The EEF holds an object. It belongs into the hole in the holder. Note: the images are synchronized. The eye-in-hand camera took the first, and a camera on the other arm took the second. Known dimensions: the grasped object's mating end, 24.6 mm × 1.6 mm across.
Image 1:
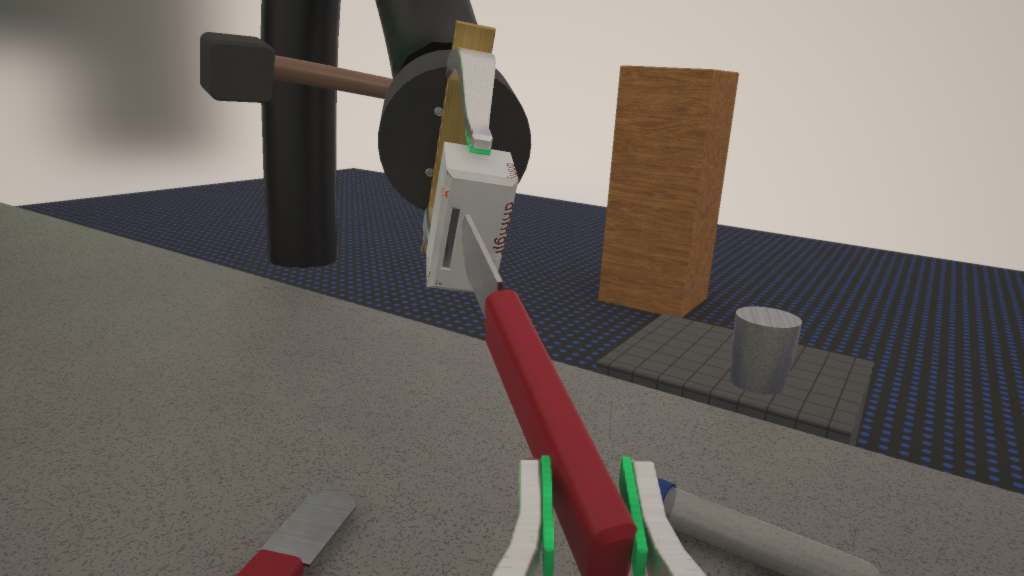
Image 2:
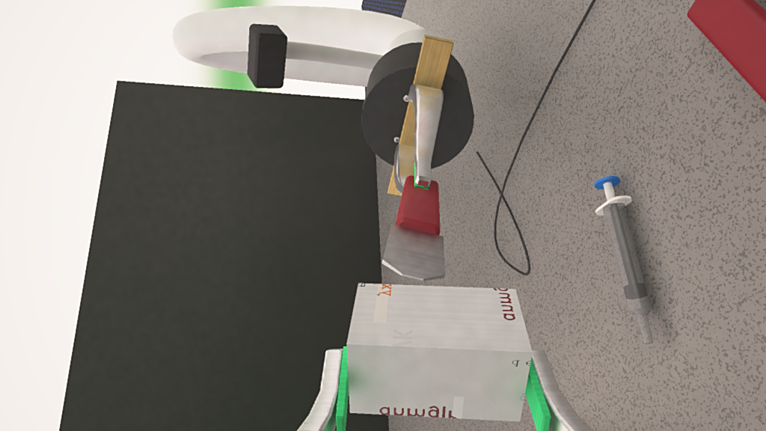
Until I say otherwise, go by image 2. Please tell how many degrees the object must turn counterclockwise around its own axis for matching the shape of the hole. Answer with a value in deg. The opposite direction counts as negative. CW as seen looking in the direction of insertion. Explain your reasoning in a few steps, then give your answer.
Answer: Across its tip, its midline runs from (401, 274) to (423, 279)
Matched to the hole, that would run from (401, 276) to (423, 277)
So it's rolled about 12° counterclockwise
Final answer: -12

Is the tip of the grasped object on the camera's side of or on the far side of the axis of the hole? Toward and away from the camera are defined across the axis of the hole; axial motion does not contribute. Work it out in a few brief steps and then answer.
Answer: Image 2: tip at (412, 277), hole at (440, 296)
Image 1: tip at (463, 234), hole at (451, 239)
Let g be the gap along the axis, d the offset away from image 2's camera, and s the offset to the right in image 2
s ≈ -9.9 mm
In image 2 it looks 7.4 mm out along the axis: 0.6 g - 0.8 d - 0.04 s = 7.4
In image 1 it looks 4.5 mm across the axis (right is positive): 0.96 d - 0.27 s = 4.5
Solving: g = 14.2 mm, d = 1.9 mm
Final answer: far side

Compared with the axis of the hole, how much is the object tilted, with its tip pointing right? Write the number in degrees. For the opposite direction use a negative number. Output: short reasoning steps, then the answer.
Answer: Tip at (412, 277)
50 mm back along its center line: (416, 232)
If it were straight, that would be at (414, 214)
The difference has a component of 1.9 px right
At about 2.19 px/mm, that's 1.9 / 2.19 = 0.9 mm
Its rear end leans asin(0.9 / 50) = 1° that way, so its tip points left
Final answer: -1

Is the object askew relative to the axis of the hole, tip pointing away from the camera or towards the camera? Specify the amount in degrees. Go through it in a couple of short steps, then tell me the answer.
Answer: Tip at (412, 277)
50 mm back along its center line: (416, 232)
If it were straight, that would be at (414, 214)
The difference has a component of 17.2 px away from the camera
At about 1.92 px/mm, that's 17.2 / 1.92 = 9.0 mm
Its rear end leans asin(9.0 / 50) = 10° that way, so its tip points towards the camera
Final answer: 10 deg towards
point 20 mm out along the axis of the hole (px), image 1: (453, 264)
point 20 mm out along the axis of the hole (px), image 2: (439, 264)
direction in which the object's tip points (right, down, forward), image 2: [-0.09, 0.31, -0.95]
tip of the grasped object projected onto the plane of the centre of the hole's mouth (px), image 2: (411, 301)
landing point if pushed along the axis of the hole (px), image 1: (461, 217)
